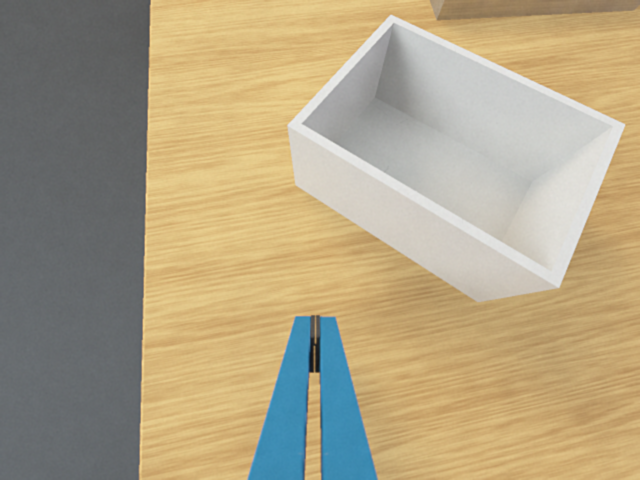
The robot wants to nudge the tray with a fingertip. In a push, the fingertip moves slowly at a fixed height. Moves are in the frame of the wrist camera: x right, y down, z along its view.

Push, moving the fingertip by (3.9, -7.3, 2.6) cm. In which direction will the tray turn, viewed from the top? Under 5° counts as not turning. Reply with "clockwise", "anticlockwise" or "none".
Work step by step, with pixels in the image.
The push goes from (315, 330) to (390, 175).
In the image, it goes mostly up.
The center of mass is at (430, 166). Projected to the push's height, it's at (427, 170).
The push's line passes left of the center of mass.
Pushing up, left of the center of mass, turns it clockwise.
Answer: clockwise

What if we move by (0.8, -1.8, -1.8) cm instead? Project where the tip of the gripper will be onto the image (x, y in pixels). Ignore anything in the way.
(335, 298)

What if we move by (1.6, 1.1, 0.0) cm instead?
(353, 355)

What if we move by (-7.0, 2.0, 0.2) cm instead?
(154, 375)

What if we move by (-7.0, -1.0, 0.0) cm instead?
(152, 308)

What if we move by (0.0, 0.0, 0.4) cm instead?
(315, 327)

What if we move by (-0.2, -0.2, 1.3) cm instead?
(310, 317)

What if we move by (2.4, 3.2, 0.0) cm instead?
(371, 405)
